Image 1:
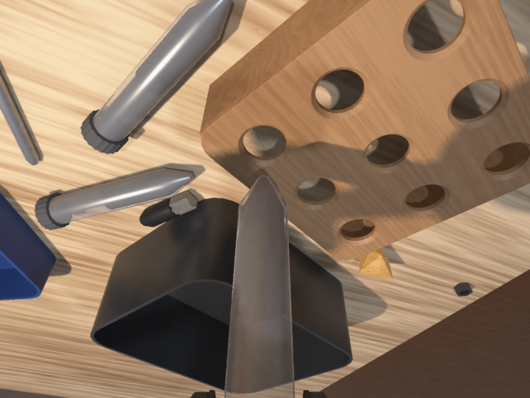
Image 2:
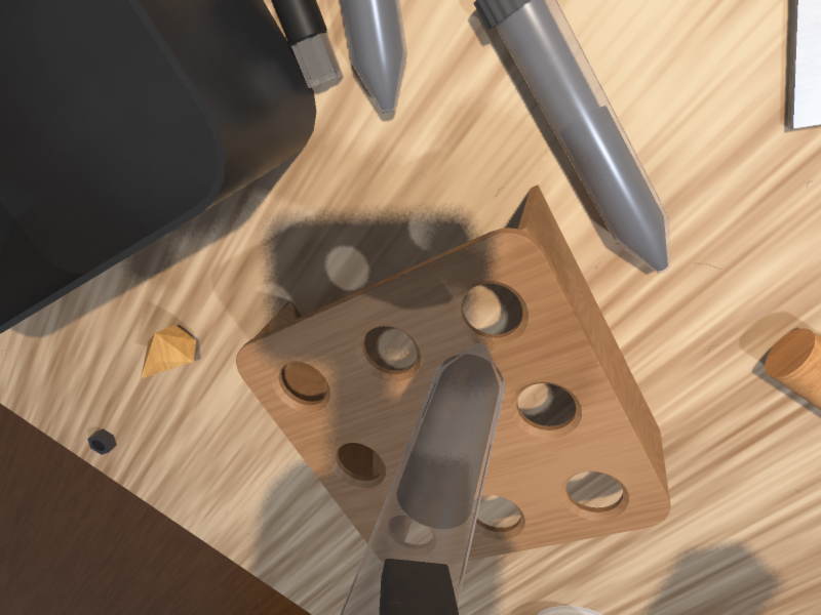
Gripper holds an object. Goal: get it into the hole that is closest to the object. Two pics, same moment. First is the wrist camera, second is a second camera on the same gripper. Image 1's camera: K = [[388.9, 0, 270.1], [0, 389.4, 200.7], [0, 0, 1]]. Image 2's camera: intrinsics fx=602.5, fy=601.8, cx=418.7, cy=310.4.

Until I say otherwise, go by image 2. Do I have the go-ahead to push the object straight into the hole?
Yes. It's lined up and straight, so slide it straight in.
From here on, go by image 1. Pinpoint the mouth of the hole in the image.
[264, 146]
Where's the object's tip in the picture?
[263, 179]
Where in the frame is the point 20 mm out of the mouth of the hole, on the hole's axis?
[264, 176]
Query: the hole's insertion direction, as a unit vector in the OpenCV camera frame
[0.00, -0.72, 0.69]
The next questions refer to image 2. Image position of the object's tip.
[480, 350]
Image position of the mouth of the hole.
[490, 314]
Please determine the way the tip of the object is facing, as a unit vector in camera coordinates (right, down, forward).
[0.25, -0.48, 0.84]
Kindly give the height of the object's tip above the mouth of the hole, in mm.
22.1 mm
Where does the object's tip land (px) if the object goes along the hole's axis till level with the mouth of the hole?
[491, 314]
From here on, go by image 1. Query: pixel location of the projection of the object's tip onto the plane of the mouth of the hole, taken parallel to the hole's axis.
[264, 146]
